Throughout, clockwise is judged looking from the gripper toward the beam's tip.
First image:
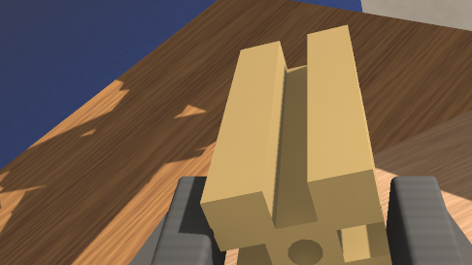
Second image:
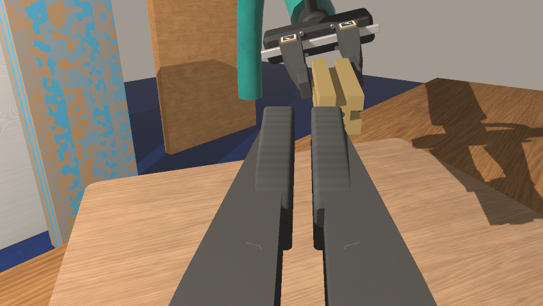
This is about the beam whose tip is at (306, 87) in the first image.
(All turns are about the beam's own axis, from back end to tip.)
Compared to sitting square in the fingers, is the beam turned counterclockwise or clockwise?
counterclockwise
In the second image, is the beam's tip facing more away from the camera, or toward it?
toward
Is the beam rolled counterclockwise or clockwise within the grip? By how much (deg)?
13.4° counterclockwise
